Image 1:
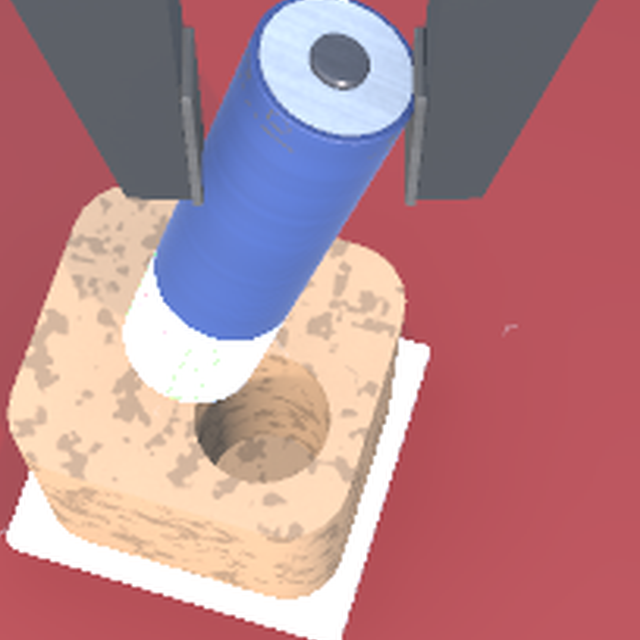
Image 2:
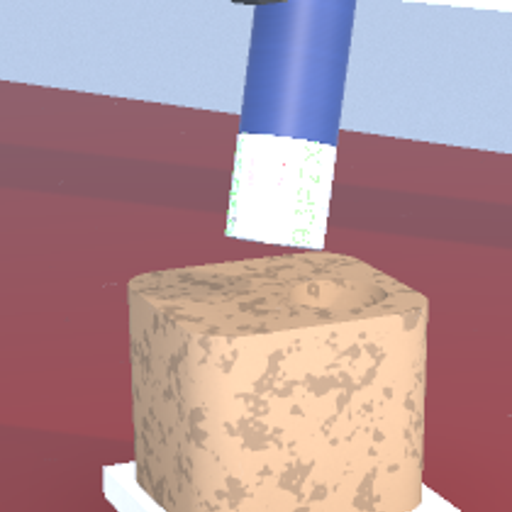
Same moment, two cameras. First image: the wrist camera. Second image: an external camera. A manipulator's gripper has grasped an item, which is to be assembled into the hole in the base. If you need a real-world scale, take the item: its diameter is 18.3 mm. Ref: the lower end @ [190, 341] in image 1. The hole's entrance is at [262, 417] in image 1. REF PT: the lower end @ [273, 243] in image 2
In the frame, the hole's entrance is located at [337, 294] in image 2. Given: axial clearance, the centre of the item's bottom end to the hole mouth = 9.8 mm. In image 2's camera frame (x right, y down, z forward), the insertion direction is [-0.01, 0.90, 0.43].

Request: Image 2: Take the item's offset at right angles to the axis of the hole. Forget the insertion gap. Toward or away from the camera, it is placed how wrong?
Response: Too much toward the camera
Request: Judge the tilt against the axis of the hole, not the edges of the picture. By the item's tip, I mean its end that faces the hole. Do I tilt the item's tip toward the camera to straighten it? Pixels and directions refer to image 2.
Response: No.
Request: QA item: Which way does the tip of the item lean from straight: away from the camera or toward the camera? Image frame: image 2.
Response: The tip leans 16° toward the camera.
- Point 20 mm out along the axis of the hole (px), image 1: [258, 369]
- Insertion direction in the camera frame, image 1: [0.00, 0.27, 0.96]
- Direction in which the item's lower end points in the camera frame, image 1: [-0.29, 0.36, 0.89]
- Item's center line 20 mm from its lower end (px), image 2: [288, 134]
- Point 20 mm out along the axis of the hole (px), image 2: [338, 188]
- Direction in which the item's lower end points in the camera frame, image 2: [-0.14, 0.98, 0.16]
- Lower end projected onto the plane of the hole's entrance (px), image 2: [274, 295]
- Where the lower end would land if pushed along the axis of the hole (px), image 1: [195, 366]
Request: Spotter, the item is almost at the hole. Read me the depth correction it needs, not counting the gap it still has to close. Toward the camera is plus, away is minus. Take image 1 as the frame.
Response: +9 mm
